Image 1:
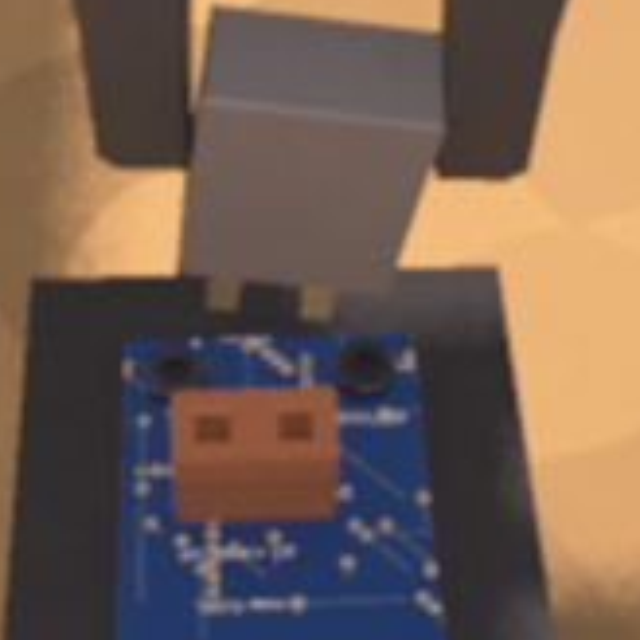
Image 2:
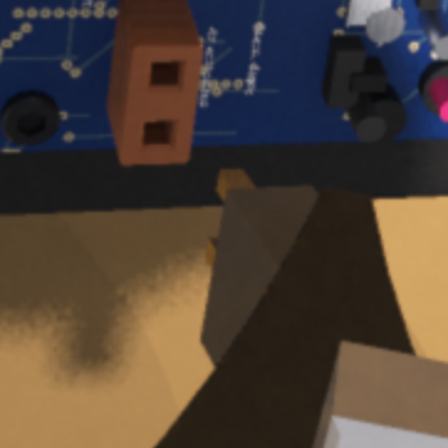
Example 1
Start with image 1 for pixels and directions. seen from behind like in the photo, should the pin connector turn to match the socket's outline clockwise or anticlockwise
anticlockwise

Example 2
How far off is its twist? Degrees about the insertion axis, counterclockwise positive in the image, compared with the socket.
-4

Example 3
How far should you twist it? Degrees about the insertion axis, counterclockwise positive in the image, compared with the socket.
+4

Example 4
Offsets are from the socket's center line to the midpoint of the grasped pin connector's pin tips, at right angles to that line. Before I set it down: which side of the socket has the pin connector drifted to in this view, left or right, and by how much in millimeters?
Right, 1.4 millimeters

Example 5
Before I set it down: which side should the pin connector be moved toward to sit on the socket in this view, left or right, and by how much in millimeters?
Left, 1.4 millimeters

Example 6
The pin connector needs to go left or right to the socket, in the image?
Left

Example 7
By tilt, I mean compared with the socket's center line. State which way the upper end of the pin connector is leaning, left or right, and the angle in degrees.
Right, 7 degrees

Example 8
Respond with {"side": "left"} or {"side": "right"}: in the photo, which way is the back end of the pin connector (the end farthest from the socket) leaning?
{"side": "right"}

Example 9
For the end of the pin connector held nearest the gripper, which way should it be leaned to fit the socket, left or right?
left

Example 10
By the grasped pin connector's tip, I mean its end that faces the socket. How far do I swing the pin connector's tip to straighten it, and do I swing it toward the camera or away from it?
6°, toward the camera

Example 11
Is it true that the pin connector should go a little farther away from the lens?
Yes
